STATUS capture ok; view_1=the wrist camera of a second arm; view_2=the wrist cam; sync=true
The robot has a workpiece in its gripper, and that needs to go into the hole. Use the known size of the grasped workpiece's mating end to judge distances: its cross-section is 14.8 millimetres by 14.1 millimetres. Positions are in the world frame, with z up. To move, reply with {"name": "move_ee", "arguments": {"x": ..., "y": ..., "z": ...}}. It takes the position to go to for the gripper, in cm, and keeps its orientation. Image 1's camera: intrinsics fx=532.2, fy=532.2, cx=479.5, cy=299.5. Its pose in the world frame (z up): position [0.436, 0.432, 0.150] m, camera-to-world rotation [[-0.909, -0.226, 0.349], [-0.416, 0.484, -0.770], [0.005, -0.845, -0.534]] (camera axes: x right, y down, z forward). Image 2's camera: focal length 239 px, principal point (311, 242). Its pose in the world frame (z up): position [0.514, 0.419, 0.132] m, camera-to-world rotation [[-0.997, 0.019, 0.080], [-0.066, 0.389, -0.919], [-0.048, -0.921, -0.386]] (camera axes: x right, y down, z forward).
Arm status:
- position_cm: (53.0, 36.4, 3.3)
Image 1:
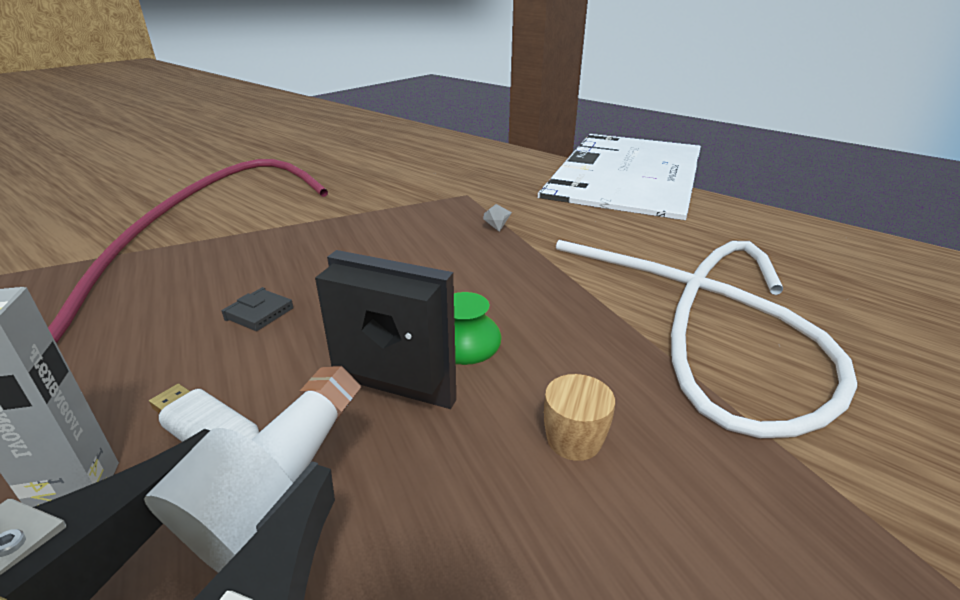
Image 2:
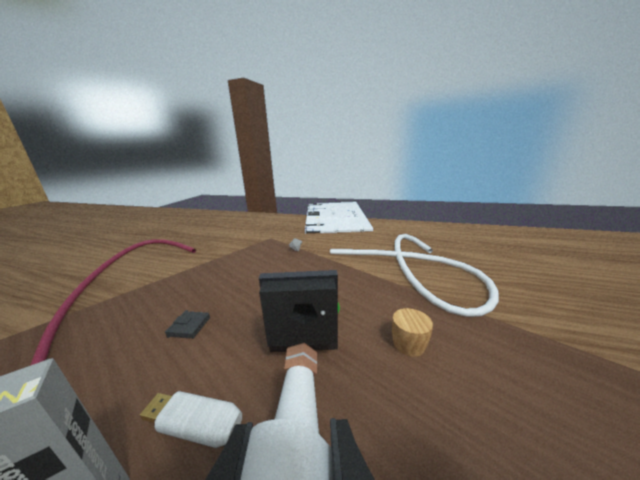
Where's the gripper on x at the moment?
53.0 cm
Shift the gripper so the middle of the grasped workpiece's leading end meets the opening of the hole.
{"name": "move_ee", "arguments": {"x": 53.1, "y": 34.0, "z": 3.7}}
